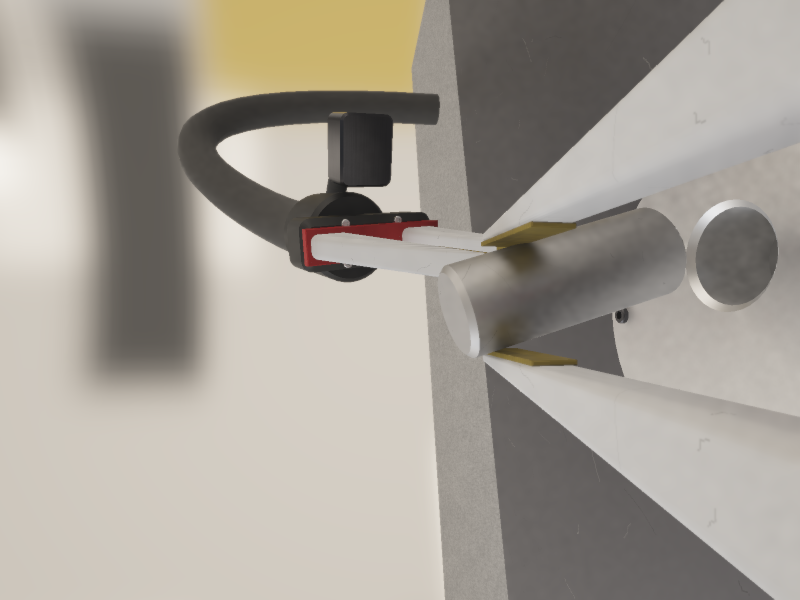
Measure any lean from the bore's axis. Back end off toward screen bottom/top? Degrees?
Toward screen bottom, 17°
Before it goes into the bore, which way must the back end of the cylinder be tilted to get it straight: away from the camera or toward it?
The back end must be tilted 3° away from the camera.
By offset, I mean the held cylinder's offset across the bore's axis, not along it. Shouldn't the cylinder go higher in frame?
No
